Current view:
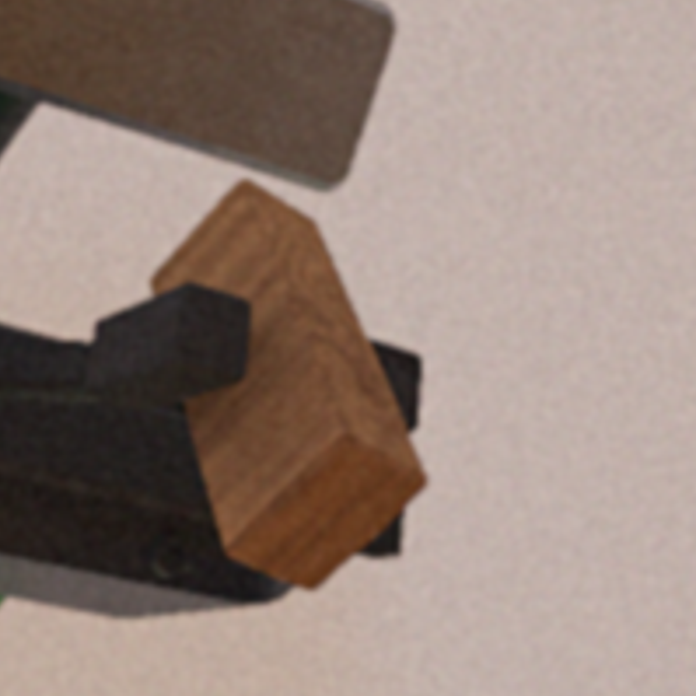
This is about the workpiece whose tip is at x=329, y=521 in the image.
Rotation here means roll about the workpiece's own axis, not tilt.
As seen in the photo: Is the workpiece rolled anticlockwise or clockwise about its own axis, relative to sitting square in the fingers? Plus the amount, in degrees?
Clockwise, 10°
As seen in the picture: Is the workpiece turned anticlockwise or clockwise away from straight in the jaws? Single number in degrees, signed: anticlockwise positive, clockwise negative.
-10
